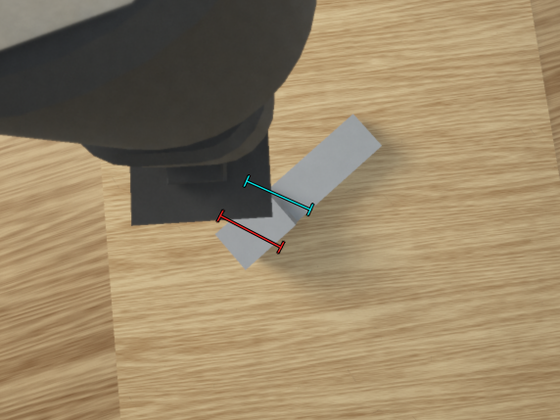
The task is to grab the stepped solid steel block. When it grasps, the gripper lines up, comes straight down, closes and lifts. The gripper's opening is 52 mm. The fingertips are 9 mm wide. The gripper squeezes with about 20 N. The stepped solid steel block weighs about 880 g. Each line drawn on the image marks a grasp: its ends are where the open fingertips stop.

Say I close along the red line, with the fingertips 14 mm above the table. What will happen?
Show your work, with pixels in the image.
Open fingertips: [220, 215] and [280, 247]
Way in: clear.
The fingers overlap it by 27 mm from their tips.
Width at the pads: 40 mm
Once gripped, the pads press on it about 10° from head-on.
Weight: about 880 g
Center of mass: [288, 199], 37 mm horizontally from the middle of where it's gripped
That's more twist than the pads can resist.
Answer: It swings in the fingers, since they grip too far from its center of mass.
